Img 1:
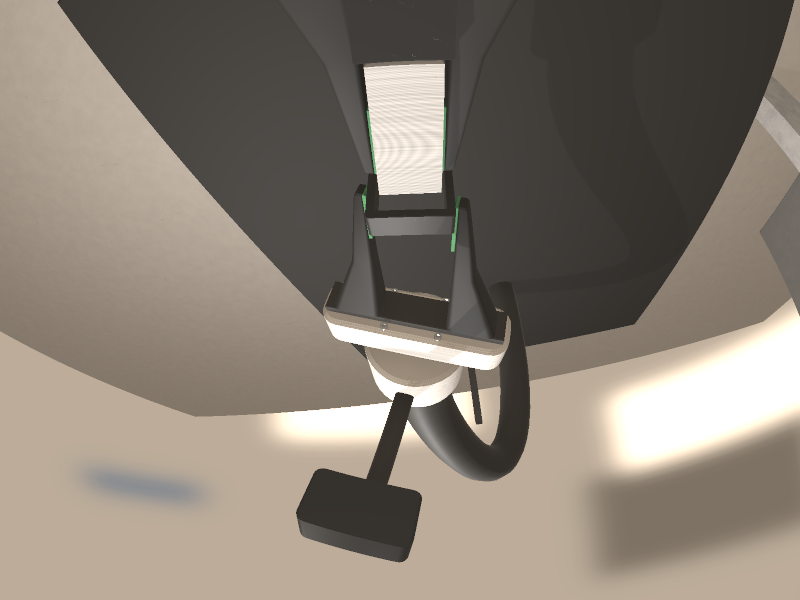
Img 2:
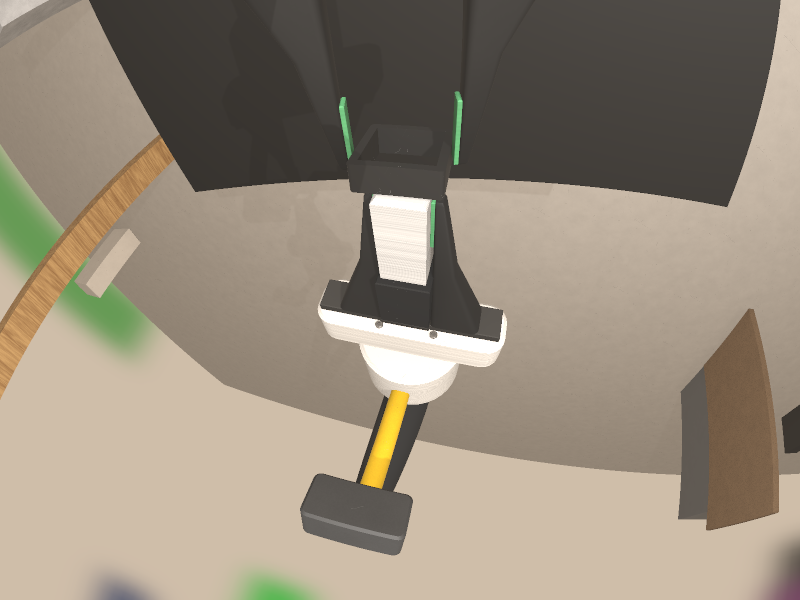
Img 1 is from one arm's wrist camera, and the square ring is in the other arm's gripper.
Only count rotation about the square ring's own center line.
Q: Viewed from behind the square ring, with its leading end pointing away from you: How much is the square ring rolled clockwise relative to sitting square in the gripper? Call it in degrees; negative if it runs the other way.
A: 13
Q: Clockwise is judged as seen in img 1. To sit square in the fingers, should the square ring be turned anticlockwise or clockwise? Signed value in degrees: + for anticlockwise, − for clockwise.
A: -13
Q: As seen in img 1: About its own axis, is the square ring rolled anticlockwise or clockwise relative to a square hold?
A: anticlockwise
